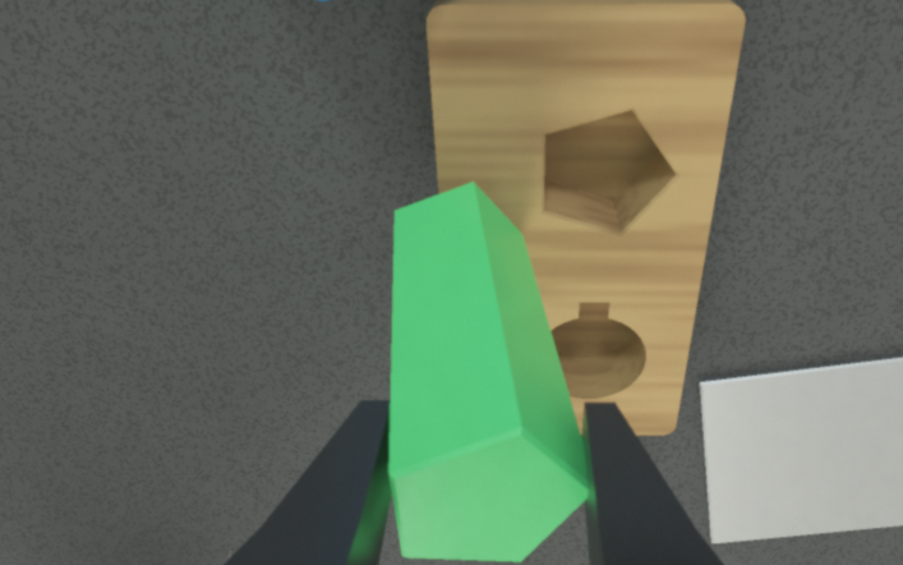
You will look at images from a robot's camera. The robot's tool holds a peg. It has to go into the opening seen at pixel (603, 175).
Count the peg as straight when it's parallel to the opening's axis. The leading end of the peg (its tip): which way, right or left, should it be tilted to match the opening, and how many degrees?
Right, 9°
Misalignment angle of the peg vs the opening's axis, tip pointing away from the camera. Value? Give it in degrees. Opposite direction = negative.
-1
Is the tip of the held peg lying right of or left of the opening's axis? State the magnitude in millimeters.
34 mm left
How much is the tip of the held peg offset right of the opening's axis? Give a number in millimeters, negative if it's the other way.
-34
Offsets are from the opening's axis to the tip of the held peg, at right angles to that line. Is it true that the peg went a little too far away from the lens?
Yes
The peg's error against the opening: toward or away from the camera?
Away
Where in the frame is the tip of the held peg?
(454, 238)
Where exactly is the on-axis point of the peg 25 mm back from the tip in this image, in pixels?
(463, 308)
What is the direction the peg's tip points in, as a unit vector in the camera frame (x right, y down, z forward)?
[-0.15, -0.49, 0.86]
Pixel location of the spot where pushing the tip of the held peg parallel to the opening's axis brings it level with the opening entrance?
(455, 232)
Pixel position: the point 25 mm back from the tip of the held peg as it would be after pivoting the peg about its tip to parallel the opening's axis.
(442, 308)
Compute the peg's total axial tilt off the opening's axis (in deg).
9
